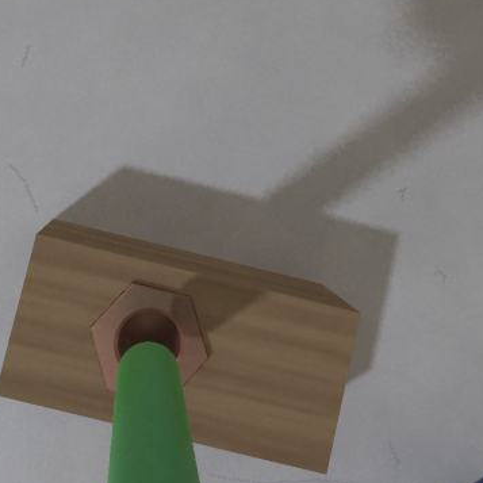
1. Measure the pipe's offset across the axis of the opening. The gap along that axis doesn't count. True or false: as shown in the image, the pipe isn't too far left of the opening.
False
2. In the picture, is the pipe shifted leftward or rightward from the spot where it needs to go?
It's shifted leftward.
